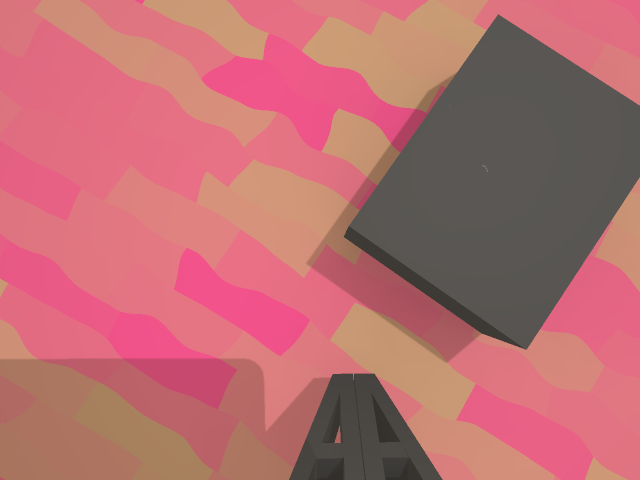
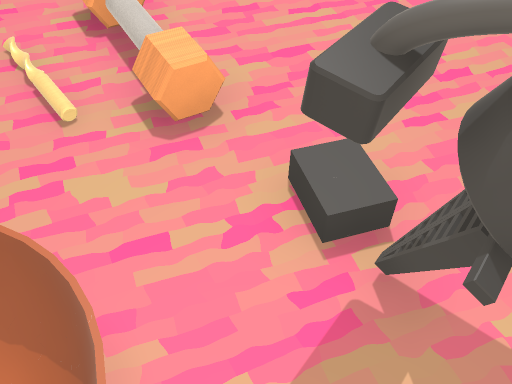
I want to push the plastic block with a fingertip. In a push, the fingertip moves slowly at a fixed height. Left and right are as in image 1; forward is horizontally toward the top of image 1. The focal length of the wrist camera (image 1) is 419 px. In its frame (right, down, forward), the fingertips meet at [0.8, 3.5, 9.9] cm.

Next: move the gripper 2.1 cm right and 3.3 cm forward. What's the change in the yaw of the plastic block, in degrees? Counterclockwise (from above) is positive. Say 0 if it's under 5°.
0

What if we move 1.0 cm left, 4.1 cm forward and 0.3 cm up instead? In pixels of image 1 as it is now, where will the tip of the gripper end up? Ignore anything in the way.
[310, 212]
